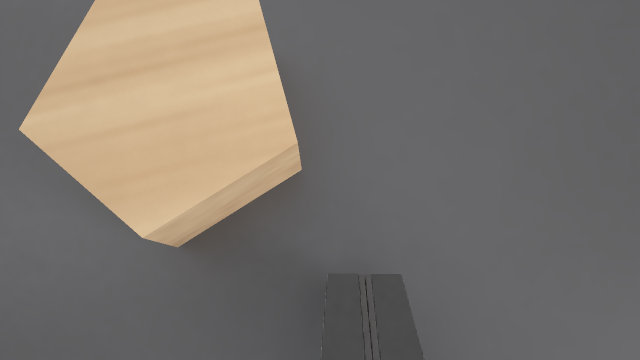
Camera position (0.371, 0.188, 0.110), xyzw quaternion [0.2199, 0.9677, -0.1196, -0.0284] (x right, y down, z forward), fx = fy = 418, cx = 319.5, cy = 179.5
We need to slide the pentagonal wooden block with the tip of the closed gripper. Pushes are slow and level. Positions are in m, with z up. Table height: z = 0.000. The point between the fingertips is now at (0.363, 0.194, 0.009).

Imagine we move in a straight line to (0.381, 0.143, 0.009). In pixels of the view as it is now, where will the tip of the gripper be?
(207, 139)

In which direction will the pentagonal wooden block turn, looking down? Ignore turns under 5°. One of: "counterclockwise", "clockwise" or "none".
none
